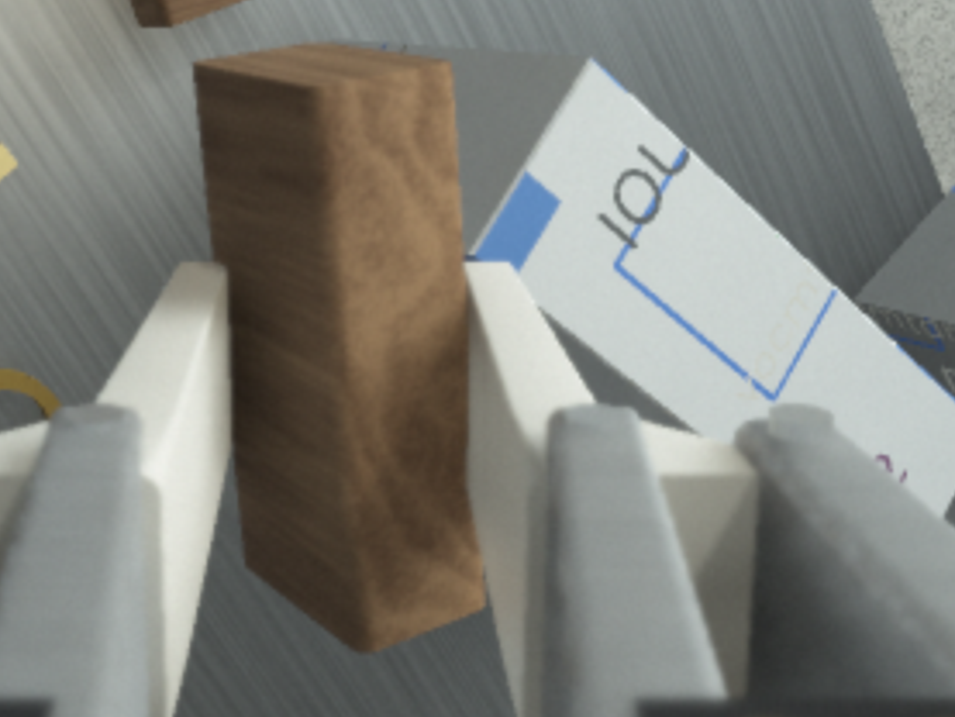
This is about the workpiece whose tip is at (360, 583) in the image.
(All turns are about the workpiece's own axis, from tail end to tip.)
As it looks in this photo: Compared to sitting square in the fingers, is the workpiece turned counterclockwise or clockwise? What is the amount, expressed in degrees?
31 degrees counterclockwise

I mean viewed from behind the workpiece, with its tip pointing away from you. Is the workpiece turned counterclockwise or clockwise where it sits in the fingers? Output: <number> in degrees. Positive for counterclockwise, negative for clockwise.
31

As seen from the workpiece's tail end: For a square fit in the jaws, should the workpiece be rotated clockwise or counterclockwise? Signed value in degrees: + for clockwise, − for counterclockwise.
31
